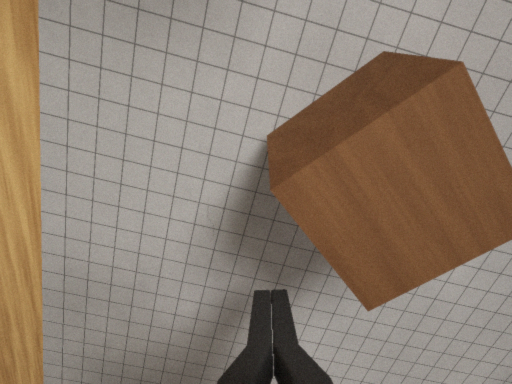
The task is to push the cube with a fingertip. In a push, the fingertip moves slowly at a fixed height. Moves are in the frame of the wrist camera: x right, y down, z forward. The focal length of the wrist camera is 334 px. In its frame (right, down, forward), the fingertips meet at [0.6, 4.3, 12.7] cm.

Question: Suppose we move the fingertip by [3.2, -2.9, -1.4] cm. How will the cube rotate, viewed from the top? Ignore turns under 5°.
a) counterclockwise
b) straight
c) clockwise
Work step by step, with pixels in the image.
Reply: The push goes from [271, 306] to [367, 234].
In the image, it goes mostly right.
The center of mass is at [376, 172]. Projected to the push's height, it's at [379, 176].
The push's line passes below the center of mass.
Pushing right, below the center of mass, turns it counterclockwise.
Answer: a
